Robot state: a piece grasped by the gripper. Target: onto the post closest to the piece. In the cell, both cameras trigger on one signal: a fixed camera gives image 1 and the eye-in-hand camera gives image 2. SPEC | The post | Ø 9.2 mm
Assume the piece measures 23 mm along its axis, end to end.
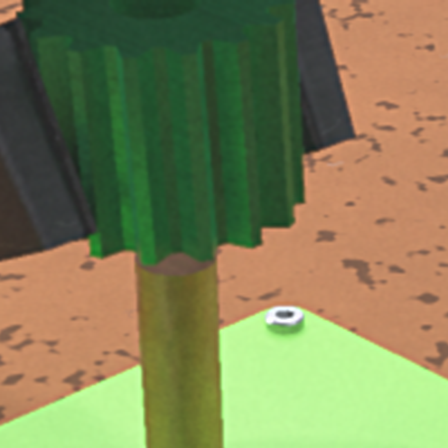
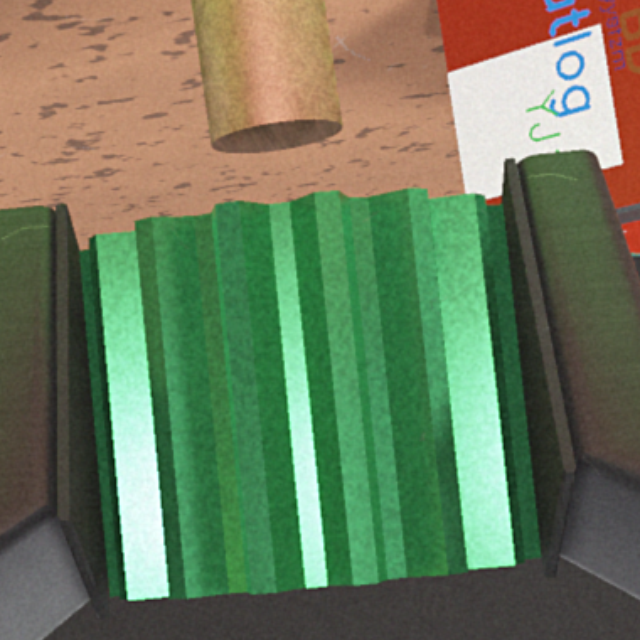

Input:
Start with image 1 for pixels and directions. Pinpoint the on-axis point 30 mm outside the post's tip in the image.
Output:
[163, 0]
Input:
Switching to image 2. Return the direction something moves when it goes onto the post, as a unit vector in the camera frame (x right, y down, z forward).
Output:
[-0.14, -0.99, 0.08]
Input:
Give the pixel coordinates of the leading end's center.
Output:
[290, 232]
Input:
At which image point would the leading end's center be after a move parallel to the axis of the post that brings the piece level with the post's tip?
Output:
[277, 137]
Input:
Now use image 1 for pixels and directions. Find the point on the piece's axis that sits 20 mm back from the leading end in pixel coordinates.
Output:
[158, 32]
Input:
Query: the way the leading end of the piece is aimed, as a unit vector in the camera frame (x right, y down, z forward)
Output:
[-0.01, 0.82, 0.57]
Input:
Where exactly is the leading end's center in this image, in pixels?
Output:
[173, 202]
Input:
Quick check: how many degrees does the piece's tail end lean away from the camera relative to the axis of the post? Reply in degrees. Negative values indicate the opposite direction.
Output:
-1
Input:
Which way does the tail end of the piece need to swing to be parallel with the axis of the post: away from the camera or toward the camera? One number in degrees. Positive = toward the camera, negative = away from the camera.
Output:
-1
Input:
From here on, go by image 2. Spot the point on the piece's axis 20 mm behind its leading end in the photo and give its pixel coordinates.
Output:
[319, 523]
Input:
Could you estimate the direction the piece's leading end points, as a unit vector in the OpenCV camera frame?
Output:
[-0.09, -0.99, 0.08]
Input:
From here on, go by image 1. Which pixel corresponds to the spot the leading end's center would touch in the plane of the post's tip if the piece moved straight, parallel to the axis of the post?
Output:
[176, 257]
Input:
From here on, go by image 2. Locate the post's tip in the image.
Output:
[277, 137]
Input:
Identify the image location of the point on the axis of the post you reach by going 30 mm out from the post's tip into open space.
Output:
[339, 571]
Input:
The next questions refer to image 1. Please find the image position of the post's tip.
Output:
[175, 256]
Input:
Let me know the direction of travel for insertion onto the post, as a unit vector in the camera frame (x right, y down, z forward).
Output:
[-0.04, 0.84, 0.54]
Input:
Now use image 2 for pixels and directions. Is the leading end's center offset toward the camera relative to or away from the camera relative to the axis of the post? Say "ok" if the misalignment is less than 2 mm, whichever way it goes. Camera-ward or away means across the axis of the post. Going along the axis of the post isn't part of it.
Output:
ok
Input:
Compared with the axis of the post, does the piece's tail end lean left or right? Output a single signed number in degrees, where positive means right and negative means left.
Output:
-2
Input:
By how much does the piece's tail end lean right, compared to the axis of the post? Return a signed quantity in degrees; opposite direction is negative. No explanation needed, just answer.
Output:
-2
